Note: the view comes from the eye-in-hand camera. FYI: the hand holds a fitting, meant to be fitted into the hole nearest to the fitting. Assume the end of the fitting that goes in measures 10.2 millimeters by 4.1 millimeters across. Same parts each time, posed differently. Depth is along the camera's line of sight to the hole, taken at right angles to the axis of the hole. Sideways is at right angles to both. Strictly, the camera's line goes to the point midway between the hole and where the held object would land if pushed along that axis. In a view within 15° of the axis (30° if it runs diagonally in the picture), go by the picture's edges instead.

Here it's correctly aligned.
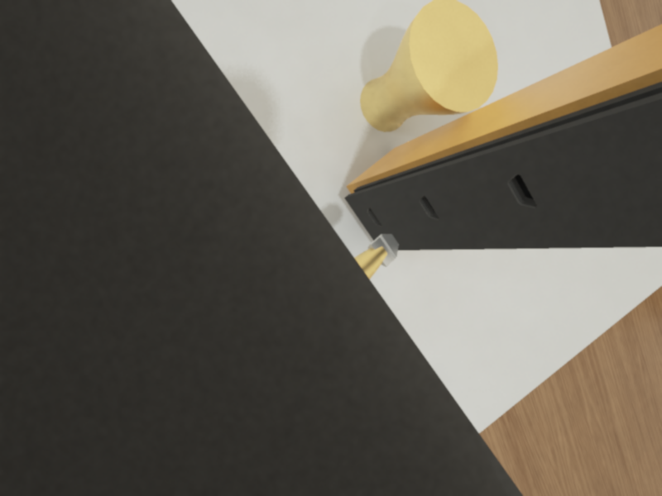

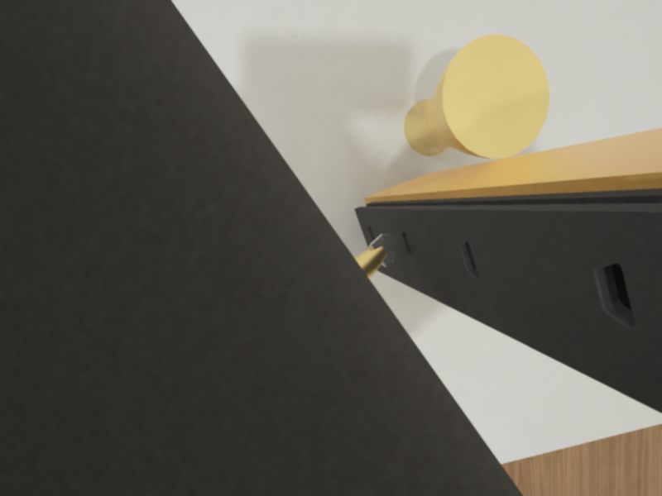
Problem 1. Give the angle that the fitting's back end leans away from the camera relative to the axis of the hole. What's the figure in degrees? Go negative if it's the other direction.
-10
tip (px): [393, 239]

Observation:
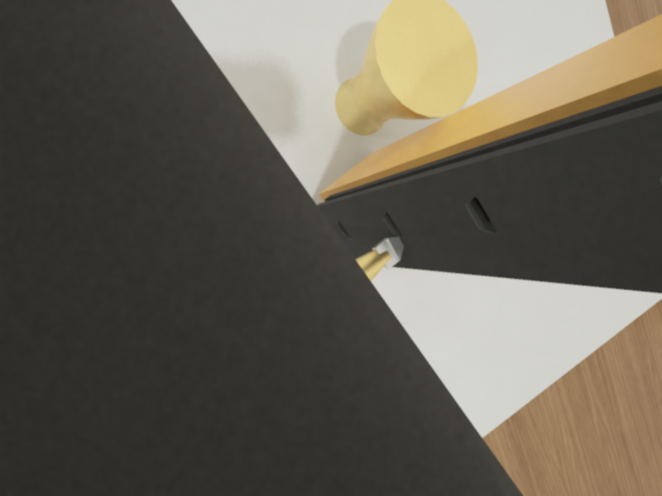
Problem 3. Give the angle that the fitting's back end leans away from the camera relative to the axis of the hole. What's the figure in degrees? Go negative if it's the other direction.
8
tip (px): [399, 240]

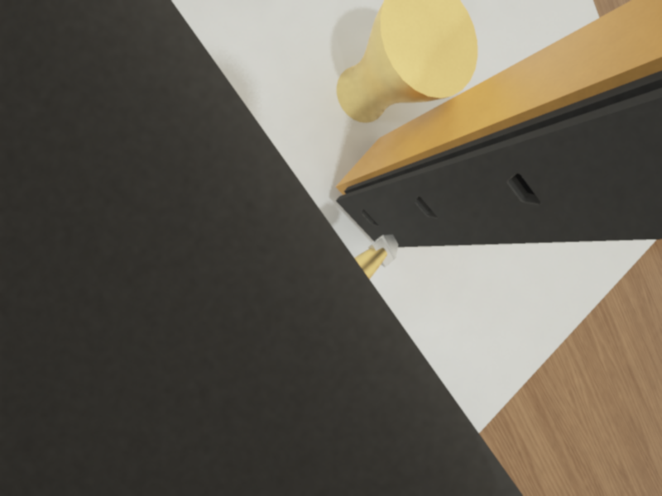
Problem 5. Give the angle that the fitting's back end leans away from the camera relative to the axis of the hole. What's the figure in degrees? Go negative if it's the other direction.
-4
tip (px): [393, 239]
